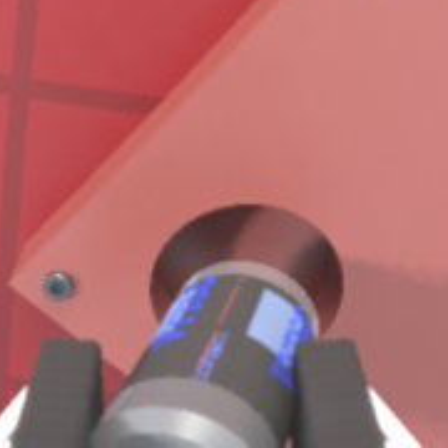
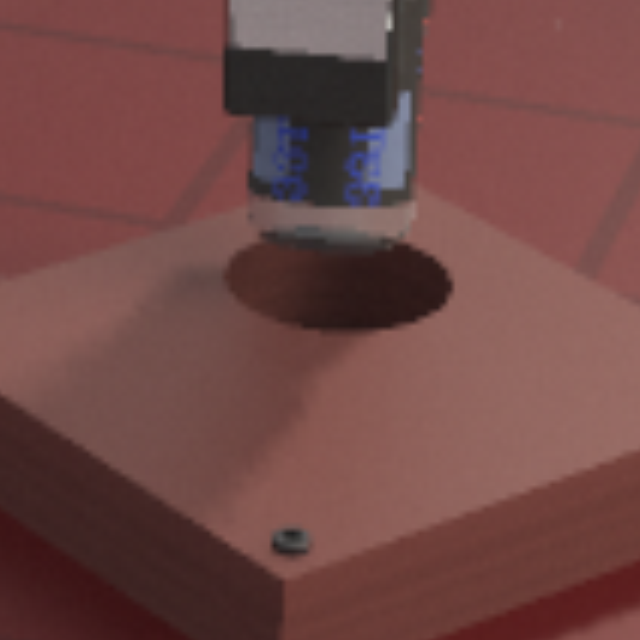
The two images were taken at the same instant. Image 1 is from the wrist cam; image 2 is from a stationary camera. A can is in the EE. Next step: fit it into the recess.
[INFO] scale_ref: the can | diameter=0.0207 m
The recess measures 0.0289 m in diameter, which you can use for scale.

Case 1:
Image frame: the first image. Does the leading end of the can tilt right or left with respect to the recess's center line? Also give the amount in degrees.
Right, 15°

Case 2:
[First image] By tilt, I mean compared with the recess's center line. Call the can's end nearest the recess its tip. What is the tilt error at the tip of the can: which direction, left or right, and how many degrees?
Right, 15°

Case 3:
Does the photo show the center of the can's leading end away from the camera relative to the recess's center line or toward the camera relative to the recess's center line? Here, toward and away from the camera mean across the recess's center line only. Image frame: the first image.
Away

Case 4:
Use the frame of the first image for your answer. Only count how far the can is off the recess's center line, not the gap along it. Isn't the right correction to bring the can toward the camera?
Yes
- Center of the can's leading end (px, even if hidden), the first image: (248, 317)
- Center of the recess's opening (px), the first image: (247, 290)
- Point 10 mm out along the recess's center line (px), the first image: (250, 323)
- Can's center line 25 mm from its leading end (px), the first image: (204, 415)
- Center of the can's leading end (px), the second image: (328, 239)
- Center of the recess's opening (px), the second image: (338, 280)
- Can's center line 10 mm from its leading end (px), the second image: (332, 160)
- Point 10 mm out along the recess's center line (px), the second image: (342, 208)
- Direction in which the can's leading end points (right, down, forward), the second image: [-0.05, 0.98, 0.22]
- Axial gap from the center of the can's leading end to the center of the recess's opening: 5.5 mm
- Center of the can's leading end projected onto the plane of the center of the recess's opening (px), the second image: (326, 278)
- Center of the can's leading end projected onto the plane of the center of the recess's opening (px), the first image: (246, 299)
